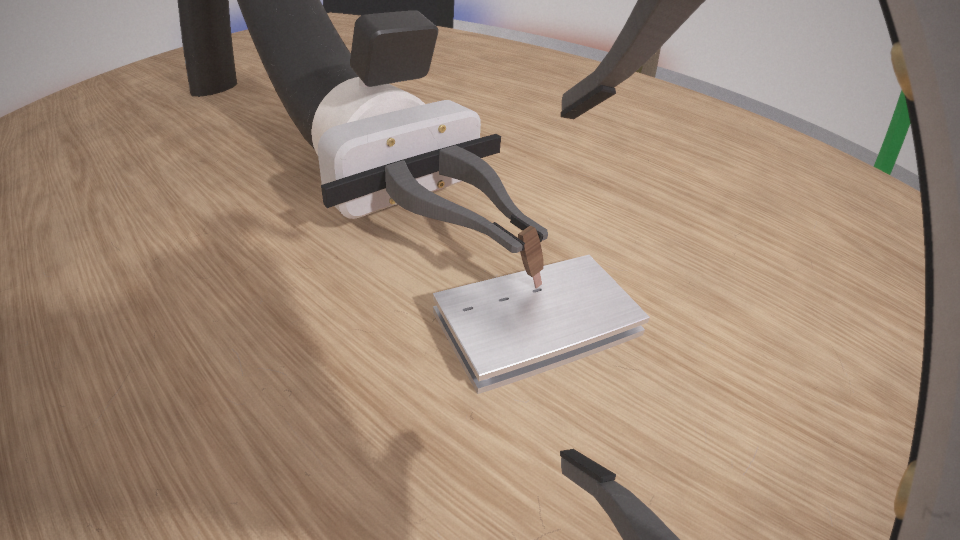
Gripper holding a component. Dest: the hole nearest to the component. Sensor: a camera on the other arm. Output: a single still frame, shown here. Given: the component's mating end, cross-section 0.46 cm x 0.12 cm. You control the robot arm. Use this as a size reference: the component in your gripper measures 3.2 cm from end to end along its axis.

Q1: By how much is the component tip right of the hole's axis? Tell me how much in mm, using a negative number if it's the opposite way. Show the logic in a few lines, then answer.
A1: Bottom at (538, 285), hole at (537, 290)
Gap along the axis ≈ 0.7 mm
Pushed straight in, it lands at (538, 286)
Its miss has a component of 0.6 px right
Scale that way ≈ 2.06 px/mm
Offset = 0.6 / 2.06 = 0.3 mm
Final answer: +0.3

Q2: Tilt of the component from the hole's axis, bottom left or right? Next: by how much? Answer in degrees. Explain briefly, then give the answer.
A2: Bottom at (538, 285)
30 mm back along its center line: (527, 235)
If it were straight, that would be at (547, 234)
The difference has a component of 19.5 px left
At about 2.23 px/mm, that's 19.5 / 2.23 = 8.7 mm
Its back end leans asin(8.7 / 30) = 17° that way, so its bottom points right
Final answer: Right, 17°

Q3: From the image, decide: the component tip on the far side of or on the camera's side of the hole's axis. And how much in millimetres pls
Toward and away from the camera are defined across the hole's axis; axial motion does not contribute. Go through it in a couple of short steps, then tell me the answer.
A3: Bottom at (538, 285), hole at (537, 290)
Gap along the axis ≈ 0.7 mm
Pushed straight in, it lands at (538, 286)
Its miss has a component of 3.8 px away from the camera
Scale that way ≈ 1.32 px/mm
Offset = 3.8 / 1.32 = 2.9 mm
Final answer: Far side, 2.9 mm
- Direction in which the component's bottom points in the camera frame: [0.24, 0.78, 0.58]
